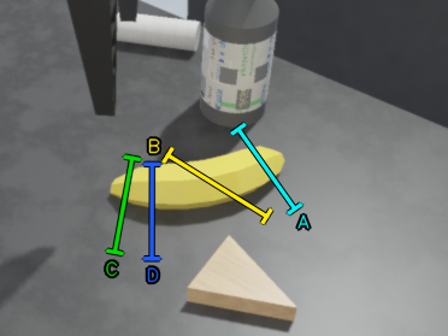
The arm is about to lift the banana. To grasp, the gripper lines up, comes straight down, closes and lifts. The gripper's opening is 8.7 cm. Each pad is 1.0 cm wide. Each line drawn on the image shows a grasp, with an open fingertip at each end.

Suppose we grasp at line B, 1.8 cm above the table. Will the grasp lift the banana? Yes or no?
No
